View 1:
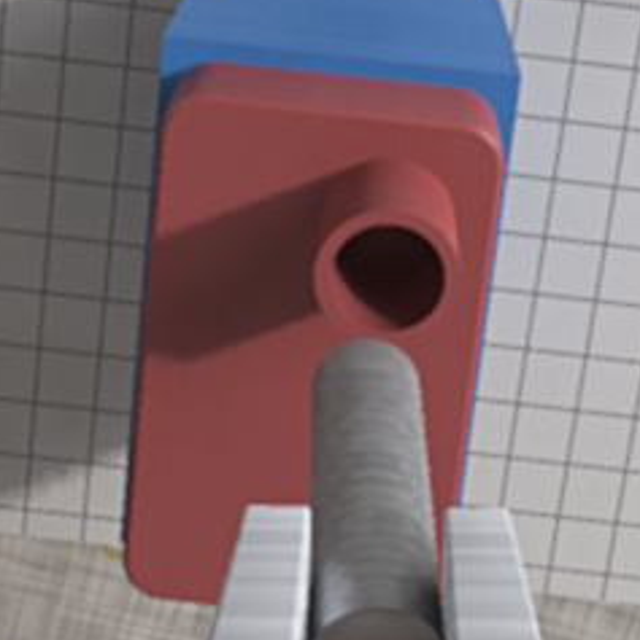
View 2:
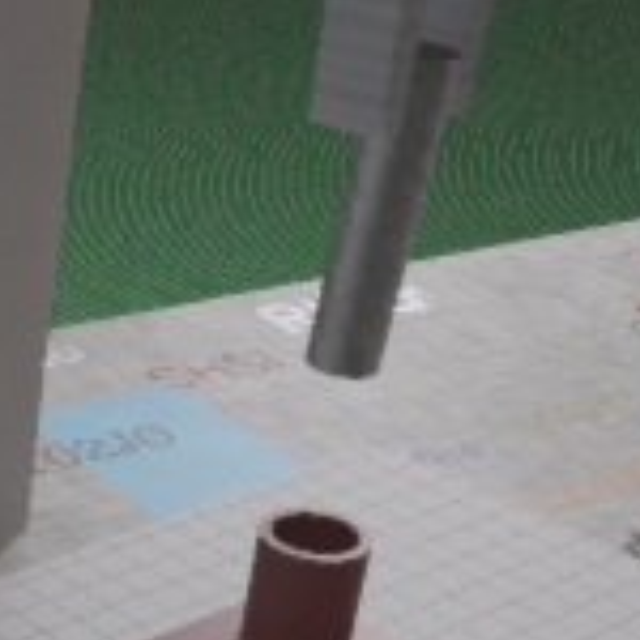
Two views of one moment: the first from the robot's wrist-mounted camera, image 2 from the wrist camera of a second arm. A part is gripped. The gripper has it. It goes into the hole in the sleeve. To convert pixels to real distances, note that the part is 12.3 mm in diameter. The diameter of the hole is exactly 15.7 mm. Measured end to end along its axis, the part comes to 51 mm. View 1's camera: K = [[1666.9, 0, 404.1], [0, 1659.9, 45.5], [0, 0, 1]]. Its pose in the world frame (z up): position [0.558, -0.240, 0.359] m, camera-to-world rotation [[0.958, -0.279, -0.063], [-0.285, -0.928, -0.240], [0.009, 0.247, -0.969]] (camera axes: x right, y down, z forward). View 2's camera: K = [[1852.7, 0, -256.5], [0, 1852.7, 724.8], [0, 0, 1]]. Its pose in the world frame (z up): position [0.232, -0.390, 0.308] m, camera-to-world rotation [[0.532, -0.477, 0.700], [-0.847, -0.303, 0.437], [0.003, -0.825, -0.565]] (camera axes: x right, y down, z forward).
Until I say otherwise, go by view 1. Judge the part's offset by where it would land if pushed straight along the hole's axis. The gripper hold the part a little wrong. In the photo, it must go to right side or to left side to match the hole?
Right side

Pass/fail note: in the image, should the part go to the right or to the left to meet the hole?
To the right

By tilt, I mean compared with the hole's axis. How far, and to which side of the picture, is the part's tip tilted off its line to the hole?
2° to the left

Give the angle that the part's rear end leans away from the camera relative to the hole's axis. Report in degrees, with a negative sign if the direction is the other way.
2

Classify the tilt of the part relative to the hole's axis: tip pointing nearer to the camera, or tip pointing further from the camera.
Nearer
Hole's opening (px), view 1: [387, 278]
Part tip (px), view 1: [365, 387]
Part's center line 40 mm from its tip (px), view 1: [373, 593]
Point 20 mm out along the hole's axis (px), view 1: [387, 340]
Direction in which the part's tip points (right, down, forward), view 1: [-0.04, -0.28, 0.96]
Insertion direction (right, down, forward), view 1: [-0.01, -0.25, 0.97]
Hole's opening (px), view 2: [315, 533]
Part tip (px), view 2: [341, 363]
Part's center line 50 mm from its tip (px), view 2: [418, 56]
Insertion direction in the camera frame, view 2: [0.00, 0.83, 0.57]
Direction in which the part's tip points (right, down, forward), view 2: [-0.05, 0.82, 0.57]
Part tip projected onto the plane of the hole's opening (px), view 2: [307, 537]
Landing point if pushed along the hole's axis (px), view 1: [369, 278]

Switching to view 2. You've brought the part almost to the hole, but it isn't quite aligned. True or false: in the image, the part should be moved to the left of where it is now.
False

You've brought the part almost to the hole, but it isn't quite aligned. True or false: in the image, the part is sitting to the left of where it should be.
True
